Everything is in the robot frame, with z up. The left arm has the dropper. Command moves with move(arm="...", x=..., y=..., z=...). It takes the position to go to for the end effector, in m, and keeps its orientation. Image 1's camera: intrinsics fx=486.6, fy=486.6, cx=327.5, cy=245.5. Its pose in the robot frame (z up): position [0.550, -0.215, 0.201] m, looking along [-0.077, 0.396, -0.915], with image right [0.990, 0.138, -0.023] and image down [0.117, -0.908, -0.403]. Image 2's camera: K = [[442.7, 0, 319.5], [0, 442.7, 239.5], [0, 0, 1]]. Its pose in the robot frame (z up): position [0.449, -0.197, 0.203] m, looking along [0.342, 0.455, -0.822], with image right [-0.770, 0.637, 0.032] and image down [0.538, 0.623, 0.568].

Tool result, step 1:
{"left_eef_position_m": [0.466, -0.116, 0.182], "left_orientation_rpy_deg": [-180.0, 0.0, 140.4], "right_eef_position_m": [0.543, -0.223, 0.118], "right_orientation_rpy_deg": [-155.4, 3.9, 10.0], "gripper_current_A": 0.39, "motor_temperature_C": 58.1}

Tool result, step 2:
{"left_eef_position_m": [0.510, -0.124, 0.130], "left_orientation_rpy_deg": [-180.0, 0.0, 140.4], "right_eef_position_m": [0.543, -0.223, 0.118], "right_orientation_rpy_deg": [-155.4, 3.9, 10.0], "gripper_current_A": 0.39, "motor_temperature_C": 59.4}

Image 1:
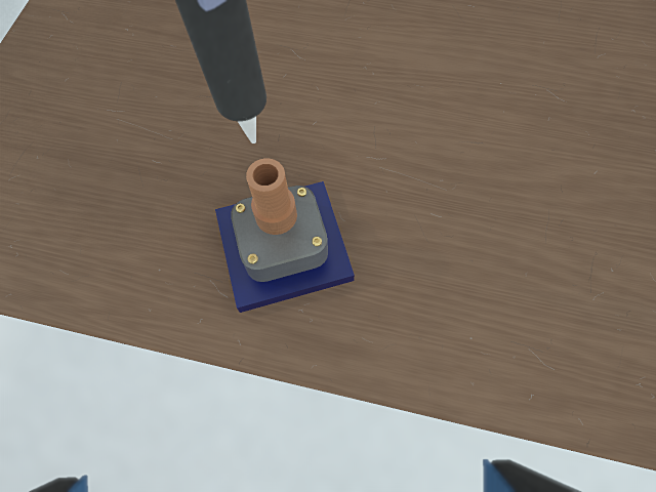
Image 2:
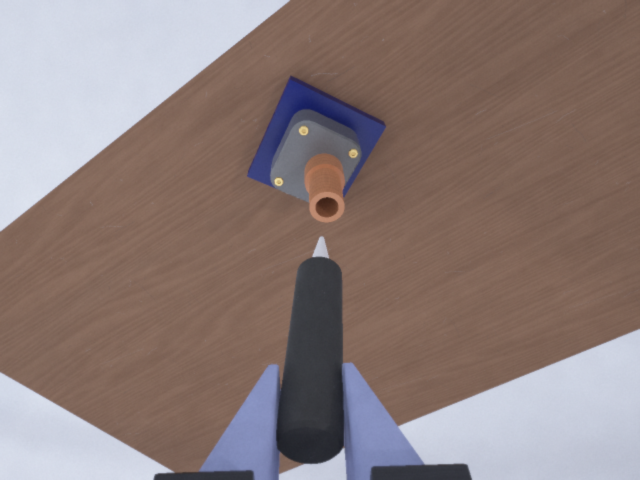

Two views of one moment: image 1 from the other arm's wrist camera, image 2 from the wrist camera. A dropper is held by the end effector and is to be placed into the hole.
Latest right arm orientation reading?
[-155.4, 3.9, 10.0]

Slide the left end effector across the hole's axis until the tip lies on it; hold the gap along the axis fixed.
move(arm="left", x=0.509, y=-0.120, z=0.130)

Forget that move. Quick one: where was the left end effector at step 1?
[0.466, -0.116, 0.182]
